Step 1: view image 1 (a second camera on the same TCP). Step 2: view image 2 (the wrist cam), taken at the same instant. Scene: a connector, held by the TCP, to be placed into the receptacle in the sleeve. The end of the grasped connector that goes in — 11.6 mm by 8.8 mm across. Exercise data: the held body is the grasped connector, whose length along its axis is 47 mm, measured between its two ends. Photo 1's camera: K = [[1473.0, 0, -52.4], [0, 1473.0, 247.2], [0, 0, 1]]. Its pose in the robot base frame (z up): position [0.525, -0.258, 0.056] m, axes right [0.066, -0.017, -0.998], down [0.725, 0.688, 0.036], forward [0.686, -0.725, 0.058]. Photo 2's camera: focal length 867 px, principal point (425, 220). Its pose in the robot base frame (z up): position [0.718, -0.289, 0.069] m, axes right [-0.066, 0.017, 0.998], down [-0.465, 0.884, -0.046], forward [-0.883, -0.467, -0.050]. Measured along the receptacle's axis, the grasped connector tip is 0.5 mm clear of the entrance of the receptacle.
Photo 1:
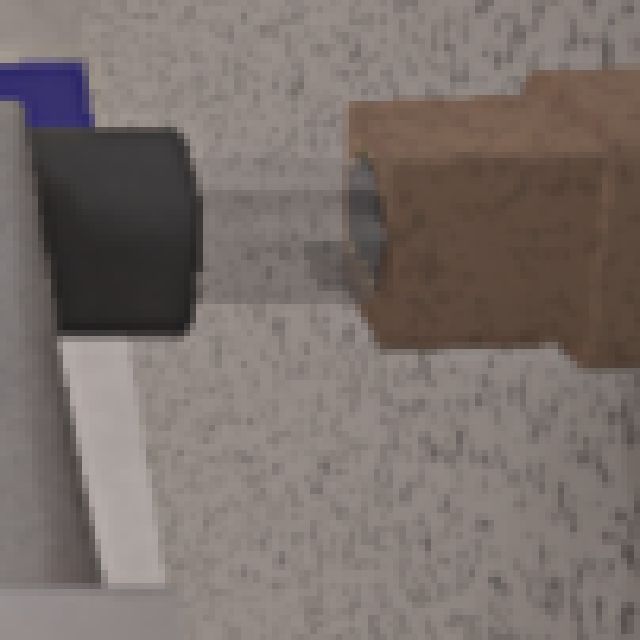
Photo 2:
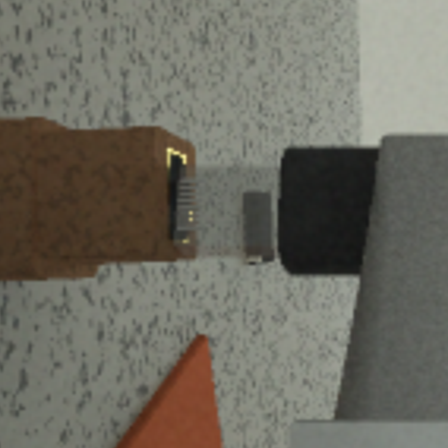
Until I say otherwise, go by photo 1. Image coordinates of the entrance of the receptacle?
(364, 222)
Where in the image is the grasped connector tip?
(363, 231)
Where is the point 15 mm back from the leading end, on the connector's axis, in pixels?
(185, 231)
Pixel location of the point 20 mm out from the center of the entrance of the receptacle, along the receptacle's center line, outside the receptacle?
(129, 230)
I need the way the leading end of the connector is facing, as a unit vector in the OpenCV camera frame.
[1.00, 0.00, 0.00]
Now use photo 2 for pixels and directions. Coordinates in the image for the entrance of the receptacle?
(177, 196)
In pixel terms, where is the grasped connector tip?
(181, 211)
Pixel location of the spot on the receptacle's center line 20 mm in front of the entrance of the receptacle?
(315, 189)
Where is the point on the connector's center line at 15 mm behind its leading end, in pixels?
(286, 211)
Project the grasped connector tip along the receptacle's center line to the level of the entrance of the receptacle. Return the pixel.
(177, 211)
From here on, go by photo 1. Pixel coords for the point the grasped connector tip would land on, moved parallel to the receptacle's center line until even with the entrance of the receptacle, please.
(370, 231)
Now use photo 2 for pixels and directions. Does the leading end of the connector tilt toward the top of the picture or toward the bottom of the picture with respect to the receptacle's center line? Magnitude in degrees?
3 degrees up
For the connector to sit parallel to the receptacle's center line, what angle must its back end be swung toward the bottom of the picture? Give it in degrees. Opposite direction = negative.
-3
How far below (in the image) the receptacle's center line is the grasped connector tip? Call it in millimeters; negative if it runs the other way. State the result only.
2
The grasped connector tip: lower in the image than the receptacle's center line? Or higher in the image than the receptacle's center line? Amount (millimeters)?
2 mm lower
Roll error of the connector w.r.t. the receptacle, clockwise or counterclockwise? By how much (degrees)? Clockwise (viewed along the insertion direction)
13 degrees clockwise
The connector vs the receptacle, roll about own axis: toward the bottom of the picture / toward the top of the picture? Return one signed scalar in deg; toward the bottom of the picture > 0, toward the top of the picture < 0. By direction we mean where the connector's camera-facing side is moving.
-13
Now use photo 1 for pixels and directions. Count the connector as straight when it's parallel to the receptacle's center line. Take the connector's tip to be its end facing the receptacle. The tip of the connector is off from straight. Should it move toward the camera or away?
toward
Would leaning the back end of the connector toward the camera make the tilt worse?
Yes
